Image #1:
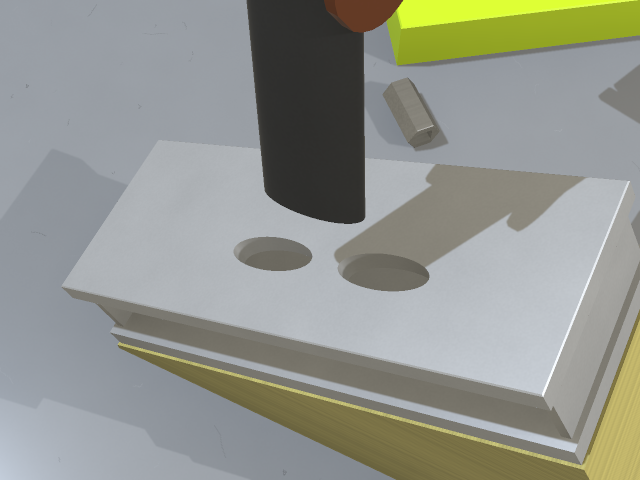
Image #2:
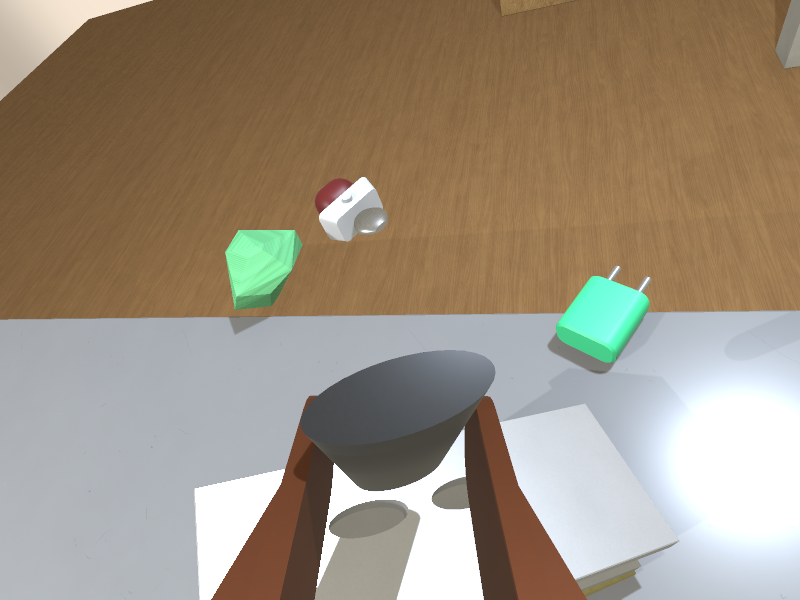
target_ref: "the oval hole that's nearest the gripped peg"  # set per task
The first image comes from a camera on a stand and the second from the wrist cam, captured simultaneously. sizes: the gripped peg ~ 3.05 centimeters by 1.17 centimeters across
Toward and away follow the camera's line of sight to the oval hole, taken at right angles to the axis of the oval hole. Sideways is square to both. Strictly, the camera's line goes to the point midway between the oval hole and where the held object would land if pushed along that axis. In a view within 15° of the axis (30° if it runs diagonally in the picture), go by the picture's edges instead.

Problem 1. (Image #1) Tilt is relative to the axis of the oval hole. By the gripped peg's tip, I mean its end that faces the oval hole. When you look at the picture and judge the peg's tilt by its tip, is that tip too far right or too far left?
The tip is too far left.
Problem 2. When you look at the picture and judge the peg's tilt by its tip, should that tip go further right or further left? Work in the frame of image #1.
The tip should go further right.
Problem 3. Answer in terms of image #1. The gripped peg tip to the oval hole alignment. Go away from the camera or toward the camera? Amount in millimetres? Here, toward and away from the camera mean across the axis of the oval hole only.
toward, 4 mm
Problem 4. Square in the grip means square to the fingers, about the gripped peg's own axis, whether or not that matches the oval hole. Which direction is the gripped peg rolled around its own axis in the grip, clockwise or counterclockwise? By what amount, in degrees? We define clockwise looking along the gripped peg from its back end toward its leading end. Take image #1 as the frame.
counterclockwise, 18°
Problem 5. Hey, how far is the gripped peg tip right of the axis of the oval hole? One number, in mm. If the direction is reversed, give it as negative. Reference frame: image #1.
-5
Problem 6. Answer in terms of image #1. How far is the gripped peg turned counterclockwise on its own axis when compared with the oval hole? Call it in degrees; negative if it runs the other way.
0
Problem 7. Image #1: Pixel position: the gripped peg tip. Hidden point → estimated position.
(313, 202)
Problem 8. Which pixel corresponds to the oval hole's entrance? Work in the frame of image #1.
(382, 271)
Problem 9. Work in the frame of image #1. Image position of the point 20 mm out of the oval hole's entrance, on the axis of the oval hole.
(354, 230)
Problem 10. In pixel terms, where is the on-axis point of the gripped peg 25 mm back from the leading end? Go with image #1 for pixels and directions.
(309, 125)
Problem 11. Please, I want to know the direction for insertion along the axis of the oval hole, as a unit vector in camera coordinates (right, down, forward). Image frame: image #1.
[0.42, 0.59, 0.69]
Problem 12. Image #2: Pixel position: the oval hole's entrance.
(369, 518)
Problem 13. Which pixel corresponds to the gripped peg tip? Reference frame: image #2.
(399, 468)
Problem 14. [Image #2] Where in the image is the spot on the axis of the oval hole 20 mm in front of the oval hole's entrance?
(378, 494)
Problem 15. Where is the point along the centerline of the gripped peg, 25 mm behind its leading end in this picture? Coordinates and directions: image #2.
(399, 458)
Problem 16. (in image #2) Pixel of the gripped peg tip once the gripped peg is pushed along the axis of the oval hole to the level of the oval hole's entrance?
(382, 510)
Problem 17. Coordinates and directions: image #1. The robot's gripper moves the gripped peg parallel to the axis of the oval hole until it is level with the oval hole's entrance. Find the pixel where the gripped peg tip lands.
(363, 273)
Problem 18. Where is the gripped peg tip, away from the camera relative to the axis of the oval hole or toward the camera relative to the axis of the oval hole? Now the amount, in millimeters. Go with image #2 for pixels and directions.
away, 5 mm
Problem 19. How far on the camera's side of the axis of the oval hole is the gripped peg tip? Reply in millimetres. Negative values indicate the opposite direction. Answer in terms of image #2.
-5
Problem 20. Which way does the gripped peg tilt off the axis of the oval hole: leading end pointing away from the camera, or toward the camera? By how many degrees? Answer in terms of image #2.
away, 24°
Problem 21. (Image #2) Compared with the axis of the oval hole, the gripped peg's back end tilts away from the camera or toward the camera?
toward
